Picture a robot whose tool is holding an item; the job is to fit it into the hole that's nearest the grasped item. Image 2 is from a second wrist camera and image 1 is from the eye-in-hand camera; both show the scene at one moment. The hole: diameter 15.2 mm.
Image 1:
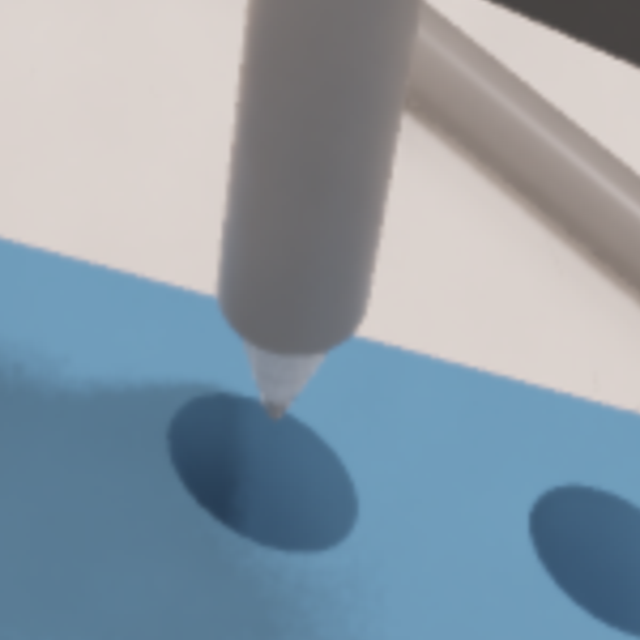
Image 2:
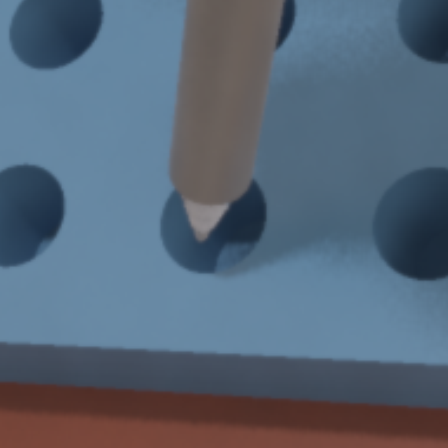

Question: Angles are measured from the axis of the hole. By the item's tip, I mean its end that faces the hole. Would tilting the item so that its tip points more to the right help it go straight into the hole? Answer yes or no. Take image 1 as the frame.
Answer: no
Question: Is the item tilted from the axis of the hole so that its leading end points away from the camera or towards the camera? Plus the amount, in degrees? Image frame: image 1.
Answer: 25 degrees away
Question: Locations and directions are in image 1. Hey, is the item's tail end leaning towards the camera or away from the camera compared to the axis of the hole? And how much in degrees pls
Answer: 25 degrees towards
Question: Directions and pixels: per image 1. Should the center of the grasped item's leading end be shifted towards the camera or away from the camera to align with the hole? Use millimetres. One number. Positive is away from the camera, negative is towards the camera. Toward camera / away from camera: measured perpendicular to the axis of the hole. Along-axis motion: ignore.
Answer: -3.2
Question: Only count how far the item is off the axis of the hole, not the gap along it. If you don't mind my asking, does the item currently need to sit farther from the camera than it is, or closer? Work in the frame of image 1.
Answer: closer
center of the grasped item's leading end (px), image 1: [275, 413]
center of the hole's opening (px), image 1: [263, 471]
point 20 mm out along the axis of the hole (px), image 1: [391, 273]
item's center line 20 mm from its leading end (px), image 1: [297, 257]
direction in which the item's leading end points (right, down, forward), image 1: [-0.09, 0.64, 0.77]
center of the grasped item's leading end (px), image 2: [200, 237]
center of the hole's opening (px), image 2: [212, 218]
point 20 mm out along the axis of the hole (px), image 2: [155, 163]
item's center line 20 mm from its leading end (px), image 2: [213, 151]
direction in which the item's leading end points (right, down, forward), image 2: [-0.09, 0.64, 0.77]
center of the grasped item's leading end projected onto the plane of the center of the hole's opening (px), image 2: [207, 244]
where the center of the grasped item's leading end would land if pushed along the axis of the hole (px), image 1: [260, 437]
